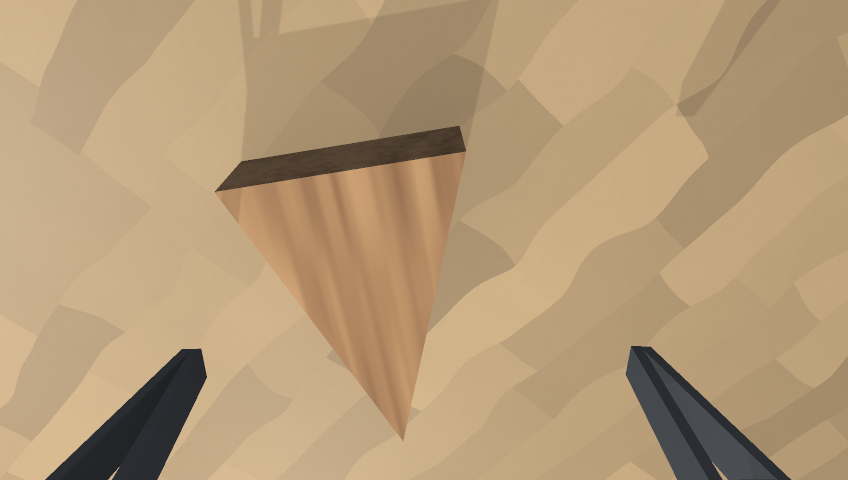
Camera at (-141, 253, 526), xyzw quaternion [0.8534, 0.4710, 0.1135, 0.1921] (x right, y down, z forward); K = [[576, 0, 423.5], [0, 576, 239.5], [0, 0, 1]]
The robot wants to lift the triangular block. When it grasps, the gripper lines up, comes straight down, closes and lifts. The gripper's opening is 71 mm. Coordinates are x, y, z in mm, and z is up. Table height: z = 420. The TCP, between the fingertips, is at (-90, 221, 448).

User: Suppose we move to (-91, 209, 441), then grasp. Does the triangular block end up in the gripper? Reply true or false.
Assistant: false
